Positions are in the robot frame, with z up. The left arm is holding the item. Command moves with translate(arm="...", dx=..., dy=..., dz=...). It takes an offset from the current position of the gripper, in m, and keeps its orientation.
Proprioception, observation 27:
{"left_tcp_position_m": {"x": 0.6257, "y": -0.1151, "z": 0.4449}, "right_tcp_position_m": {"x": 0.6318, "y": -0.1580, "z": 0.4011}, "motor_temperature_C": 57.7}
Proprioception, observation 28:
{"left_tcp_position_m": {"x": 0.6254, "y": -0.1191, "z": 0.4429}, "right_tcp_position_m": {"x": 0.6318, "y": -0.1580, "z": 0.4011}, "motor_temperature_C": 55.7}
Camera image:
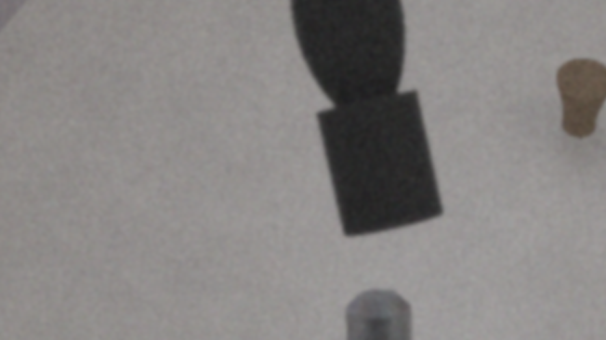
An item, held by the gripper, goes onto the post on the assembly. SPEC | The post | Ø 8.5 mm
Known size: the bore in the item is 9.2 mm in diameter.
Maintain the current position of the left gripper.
translate(arm="left", dx=0.0000, dy=0.0000, dz=0.0000)
